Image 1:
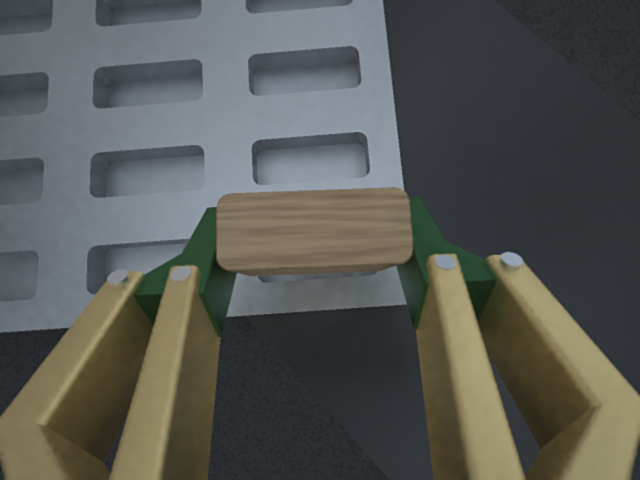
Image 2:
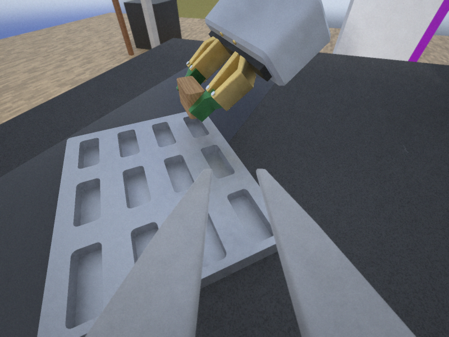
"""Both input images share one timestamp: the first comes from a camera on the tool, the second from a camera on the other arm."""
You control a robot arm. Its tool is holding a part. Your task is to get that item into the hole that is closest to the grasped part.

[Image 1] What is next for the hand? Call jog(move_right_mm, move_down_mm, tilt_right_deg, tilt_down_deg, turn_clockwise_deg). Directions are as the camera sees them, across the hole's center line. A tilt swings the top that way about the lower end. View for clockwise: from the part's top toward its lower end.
jog(0.0, 0.4, -2, 0, -2)

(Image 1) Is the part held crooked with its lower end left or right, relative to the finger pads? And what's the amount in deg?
Left, 2°

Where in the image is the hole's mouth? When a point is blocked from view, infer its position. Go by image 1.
(316, 253)

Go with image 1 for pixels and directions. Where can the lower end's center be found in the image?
(314, 244)

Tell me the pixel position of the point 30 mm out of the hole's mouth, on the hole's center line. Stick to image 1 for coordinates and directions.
(313, 243)

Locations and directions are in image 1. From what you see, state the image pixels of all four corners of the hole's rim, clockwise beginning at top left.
(255, 233), (375, 224), (380, 274), (257, 283)

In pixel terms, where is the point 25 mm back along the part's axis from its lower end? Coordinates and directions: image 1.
(314, 230)

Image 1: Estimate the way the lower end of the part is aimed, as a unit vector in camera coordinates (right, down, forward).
[-0.01, 0.15, 0.99]

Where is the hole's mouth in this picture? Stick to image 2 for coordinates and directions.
(195, 125)

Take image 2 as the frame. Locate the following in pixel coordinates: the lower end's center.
(193, 108)

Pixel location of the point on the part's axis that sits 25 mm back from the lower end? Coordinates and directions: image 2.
(190, 88)

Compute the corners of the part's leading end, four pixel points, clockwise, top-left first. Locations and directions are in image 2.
(180, 101), (195, 98), (207, 116), (190, 119)

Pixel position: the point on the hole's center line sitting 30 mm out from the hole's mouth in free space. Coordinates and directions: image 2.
(192, 104)

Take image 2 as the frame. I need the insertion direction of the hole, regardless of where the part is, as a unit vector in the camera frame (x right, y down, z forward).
[0.01, 0.70, 0.72]

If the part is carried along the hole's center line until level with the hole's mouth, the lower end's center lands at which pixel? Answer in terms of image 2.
(195, 125)

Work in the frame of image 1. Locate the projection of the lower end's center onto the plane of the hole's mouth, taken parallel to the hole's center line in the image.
(316, 253)
